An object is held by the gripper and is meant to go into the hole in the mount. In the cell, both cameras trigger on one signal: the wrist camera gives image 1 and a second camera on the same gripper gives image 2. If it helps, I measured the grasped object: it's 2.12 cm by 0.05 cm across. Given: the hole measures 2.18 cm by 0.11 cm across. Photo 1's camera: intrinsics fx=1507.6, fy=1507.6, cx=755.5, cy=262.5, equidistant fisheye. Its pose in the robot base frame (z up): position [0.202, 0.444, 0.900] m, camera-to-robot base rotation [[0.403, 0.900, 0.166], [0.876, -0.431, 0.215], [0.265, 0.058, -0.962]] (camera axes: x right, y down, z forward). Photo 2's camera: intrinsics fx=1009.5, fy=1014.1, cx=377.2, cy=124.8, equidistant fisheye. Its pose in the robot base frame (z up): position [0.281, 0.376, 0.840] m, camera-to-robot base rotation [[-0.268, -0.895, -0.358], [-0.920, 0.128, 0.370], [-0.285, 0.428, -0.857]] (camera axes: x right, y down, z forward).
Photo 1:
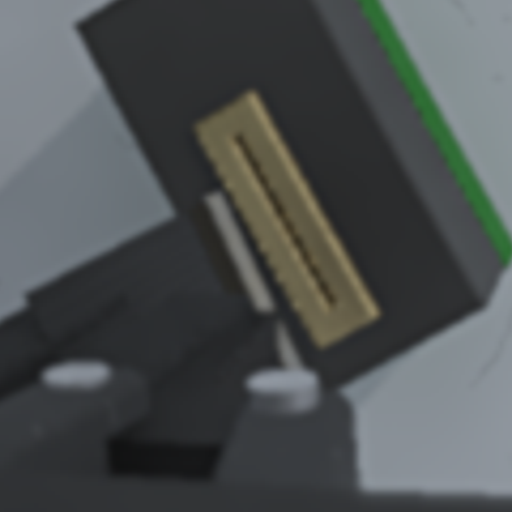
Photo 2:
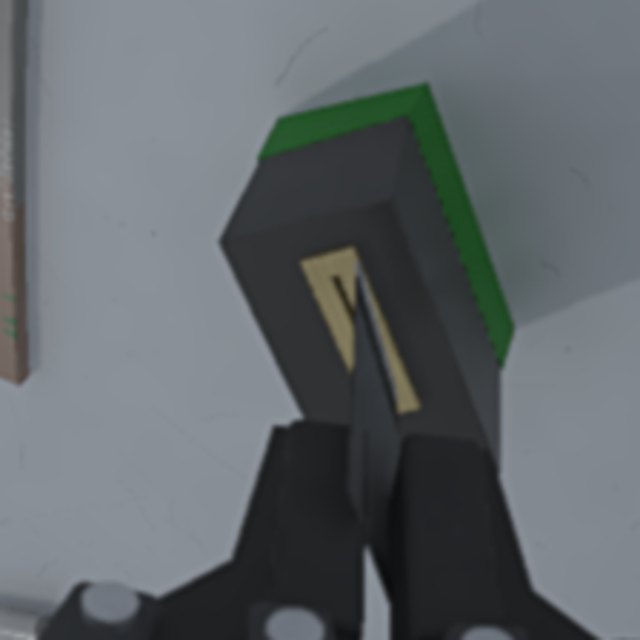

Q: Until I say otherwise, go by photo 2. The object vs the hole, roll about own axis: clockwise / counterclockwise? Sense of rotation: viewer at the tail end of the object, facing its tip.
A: Clockwise

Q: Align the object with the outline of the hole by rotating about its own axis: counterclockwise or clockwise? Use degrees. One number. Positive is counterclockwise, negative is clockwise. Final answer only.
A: 6

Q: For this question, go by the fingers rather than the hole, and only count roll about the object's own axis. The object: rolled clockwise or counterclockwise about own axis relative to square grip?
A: Counterclockwise

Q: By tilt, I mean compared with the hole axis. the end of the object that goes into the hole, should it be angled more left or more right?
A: right

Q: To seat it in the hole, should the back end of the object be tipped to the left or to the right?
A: left

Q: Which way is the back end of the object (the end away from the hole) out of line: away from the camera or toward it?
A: Toward it

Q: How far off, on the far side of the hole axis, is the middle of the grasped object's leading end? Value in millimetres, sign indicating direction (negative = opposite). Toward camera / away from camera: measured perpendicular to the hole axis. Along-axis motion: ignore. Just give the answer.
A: -6

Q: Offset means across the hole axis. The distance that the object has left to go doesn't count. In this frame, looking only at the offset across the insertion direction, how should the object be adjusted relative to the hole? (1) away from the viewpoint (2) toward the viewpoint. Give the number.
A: 1
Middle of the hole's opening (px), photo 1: (283, 221)
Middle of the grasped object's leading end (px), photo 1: (259, 282)
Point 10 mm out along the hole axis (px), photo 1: (263, 234)
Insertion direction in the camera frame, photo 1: [-0.09, -0.16, 0.98]
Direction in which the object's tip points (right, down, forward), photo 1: [0.00, -0.21, 0.98]
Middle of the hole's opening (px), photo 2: (362, 339)
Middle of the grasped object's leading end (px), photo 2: (377, 328)
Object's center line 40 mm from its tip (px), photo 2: (377, 529)
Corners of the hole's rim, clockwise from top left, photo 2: (331, 278), (338, 276), (391, 397), (384, 398)
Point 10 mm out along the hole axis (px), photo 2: (353, 381)
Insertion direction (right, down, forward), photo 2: [0.10, -0.38, 0.92]
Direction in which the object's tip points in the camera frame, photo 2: [0.00, -0.34, 0.94]
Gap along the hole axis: 5 mm
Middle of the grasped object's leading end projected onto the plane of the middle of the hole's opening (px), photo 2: (381, 308)
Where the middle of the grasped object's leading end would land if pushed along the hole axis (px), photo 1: (269, 274)
